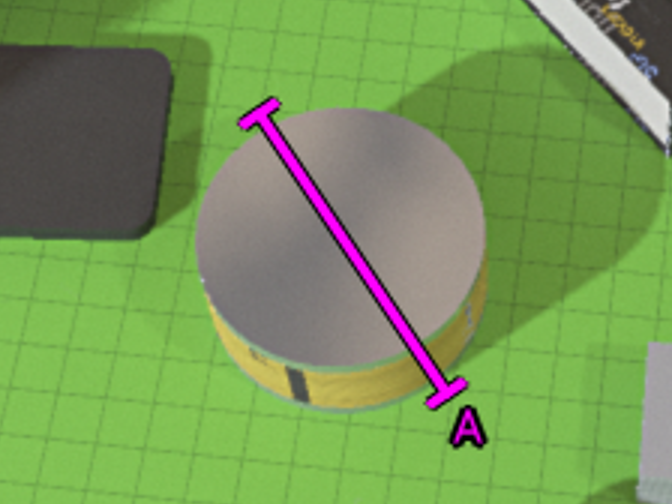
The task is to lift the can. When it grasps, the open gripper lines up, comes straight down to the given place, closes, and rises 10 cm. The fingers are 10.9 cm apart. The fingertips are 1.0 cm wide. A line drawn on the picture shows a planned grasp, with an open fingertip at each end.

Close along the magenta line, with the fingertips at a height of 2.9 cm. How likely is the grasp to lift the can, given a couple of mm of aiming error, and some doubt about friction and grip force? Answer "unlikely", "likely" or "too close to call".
likely
